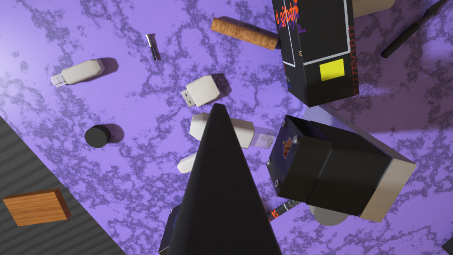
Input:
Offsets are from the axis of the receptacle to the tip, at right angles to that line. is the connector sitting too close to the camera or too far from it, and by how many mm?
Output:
too far from the camera, 7.3 mm

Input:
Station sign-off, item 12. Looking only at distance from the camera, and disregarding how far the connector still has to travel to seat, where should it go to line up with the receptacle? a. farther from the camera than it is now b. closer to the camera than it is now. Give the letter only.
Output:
b

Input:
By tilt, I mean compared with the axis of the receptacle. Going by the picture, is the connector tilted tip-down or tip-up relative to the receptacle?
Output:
tip-up

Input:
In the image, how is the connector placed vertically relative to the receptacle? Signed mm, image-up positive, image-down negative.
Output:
+2.6 mm

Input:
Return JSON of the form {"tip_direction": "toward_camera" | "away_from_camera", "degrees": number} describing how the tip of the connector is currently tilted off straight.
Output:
{"tip_direction": "away_from_camera", "degrees": 3}

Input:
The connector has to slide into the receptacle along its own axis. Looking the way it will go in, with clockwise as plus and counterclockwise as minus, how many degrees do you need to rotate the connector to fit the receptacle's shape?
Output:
-18°

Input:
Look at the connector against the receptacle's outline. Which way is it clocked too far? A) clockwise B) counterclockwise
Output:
A
